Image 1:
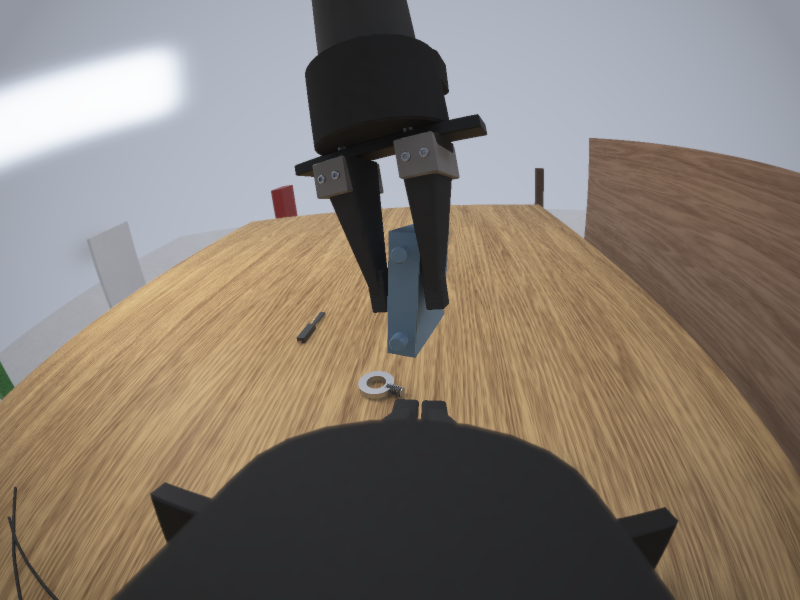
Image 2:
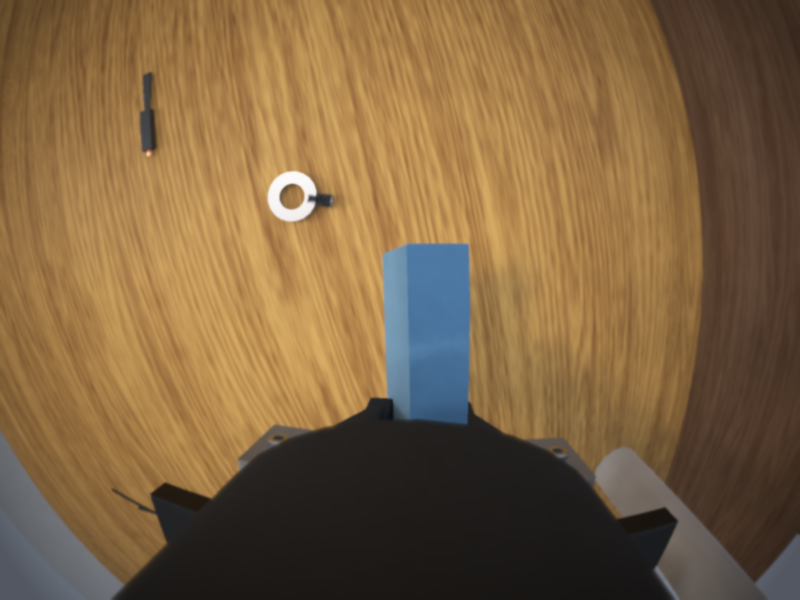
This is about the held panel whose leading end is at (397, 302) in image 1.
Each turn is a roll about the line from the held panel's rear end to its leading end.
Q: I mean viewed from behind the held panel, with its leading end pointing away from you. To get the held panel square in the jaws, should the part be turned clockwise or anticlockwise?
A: clockwise
